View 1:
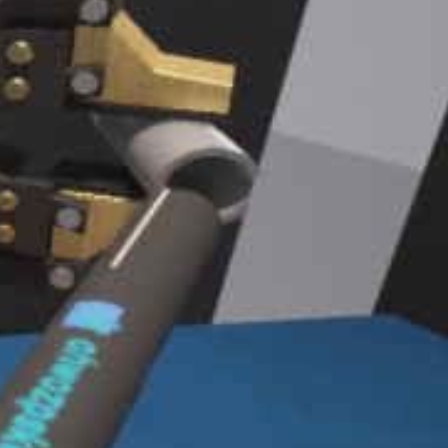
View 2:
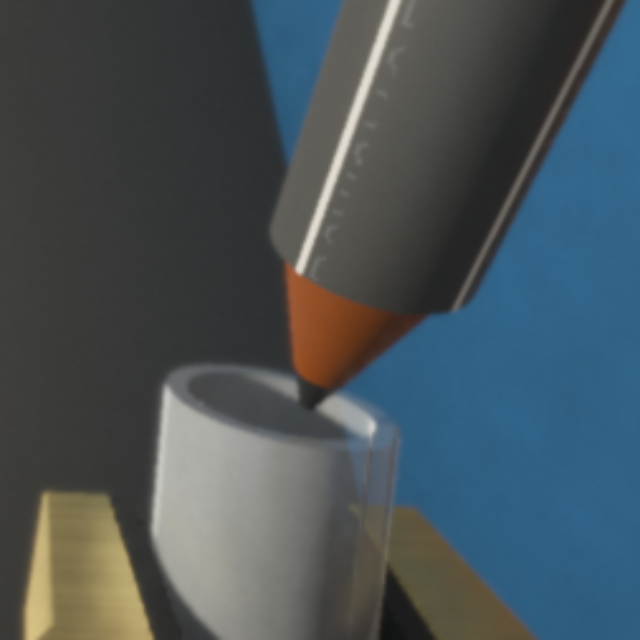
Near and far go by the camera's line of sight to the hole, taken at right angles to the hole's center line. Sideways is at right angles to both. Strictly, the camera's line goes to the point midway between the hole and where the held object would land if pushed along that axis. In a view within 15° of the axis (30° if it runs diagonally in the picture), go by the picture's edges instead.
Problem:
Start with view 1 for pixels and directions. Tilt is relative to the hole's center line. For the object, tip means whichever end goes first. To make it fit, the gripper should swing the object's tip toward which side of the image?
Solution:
Left
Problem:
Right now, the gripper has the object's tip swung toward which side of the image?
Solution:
Right
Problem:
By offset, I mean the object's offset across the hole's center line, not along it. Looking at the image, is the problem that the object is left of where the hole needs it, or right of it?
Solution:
It's left of it.
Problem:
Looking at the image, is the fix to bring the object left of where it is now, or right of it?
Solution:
The fix is to bring it right.
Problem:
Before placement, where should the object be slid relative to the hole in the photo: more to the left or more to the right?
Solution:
It should be slid more to the right.
